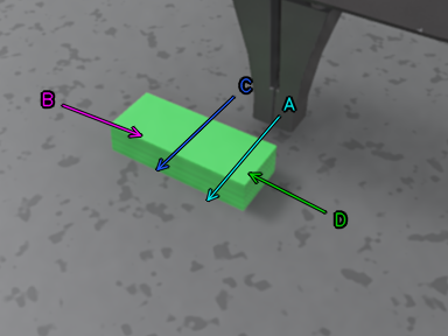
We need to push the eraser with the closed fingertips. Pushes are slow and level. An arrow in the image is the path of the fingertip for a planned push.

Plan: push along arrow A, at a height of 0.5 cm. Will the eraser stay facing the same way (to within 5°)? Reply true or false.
false
